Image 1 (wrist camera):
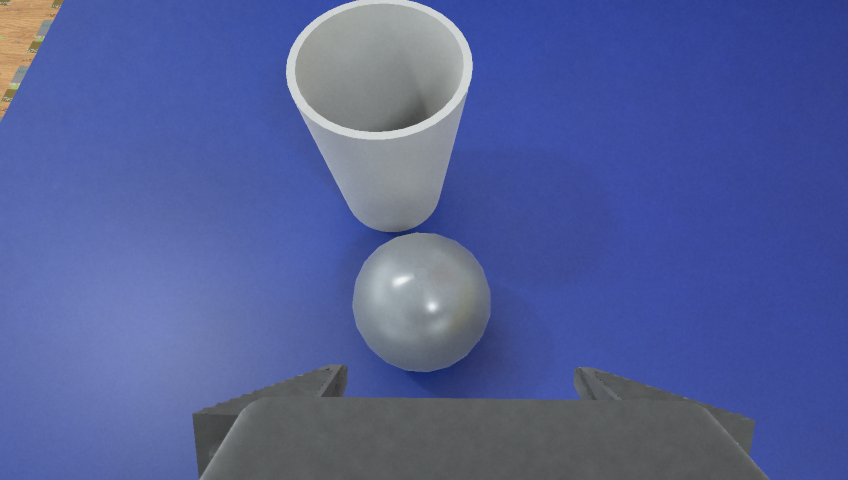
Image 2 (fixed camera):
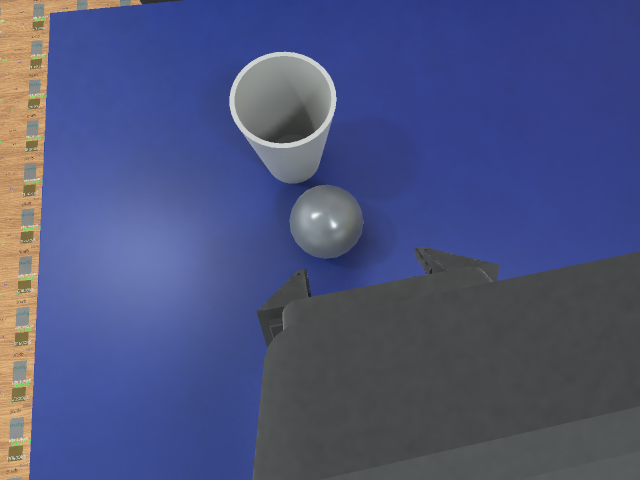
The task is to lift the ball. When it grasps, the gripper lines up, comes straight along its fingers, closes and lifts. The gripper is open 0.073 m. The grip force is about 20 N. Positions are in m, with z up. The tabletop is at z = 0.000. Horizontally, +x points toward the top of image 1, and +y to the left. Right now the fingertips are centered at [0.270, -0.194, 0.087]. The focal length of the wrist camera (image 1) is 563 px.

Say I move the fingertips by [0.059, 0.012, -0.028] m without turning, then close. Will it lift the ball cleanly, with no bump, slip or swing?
No

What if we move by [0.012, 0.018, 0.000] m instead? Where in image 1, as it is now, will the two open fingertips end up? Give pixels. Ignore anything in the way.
[295, 336] and [514, 338]

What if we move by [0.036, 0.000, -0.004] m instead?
[355, 276] and [559, 278]

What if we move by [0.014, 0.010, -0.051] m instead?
[341, 367] and [516, 369]

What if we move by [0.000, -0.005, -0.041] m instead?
[374, 397] and [562, 399]

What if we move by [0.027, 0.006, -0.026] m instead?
[345, 318] and [535, 319]

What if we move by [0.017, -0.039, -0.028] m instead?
[462, 344] and [654, 346]

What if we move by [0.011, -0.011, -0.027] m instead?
[387, 358] and [583, 361]

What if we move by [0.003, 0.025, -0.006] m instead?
[275, 370] and [493, 372]
